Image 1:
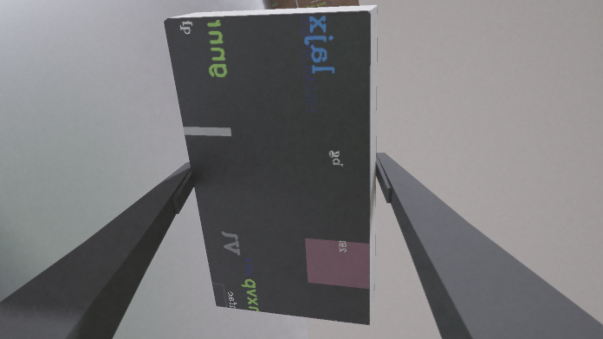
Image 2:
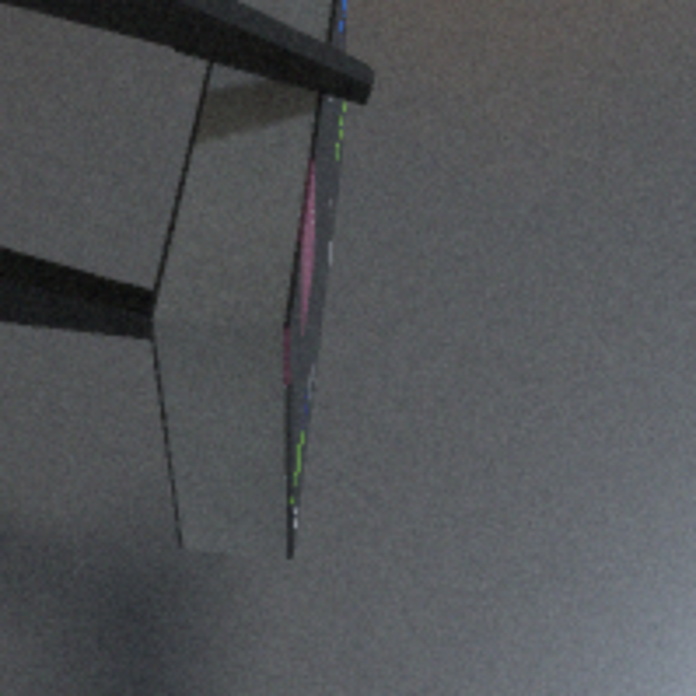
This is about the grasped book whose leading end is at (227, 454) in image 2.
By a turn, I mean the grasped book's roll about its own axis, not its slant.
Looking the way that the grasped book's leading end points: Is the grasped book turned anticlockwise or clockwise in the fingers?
Clockwise
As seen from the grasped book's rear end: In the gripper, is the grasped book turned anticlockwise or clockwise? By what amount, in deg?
Clockwise, 14.3°
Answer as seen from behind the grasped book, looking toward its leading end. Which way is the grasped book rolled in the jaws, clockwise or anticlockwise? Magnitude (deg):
Clockwise, 14.3°
